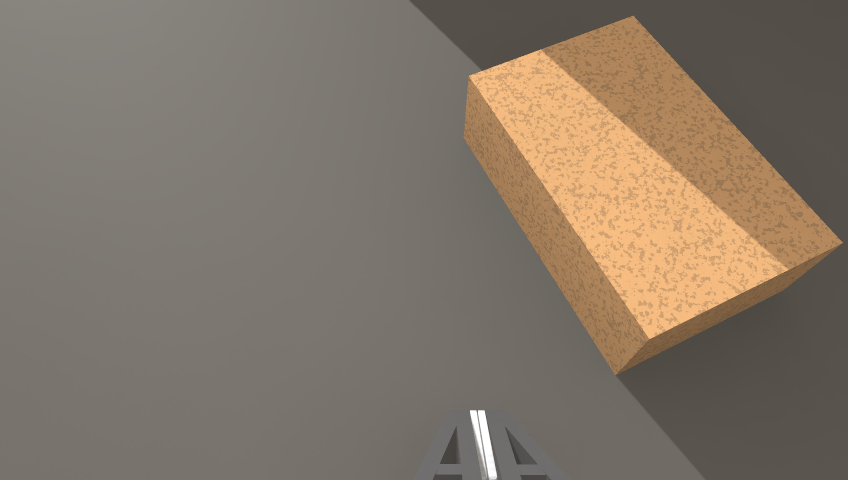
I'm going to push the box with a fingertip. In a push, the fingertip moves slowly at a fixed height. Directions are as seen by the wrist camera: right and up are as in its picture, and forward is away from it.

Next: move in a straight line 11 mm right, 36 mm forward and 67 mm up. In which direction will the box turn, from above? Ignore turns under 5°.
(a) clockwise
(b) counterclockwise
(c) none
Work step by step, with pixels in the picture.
The push goes from (476, 442) to (505, 149).
In the picture, it goes mostly up.
The center of mass is at (624, 182). Projected to the push's height, it's at (616, 198).
The push's line passes left of the center of mass.
Pushing up, left of the center of mass, turns it clockwise.
Answer: a

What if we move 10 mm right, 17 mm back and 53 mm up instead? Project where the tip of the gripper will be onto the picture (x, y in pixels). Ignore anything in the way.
(539, 182)

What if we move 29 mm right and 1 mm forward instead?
(612, 440)

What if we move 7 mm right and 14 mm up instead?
(509, 376)
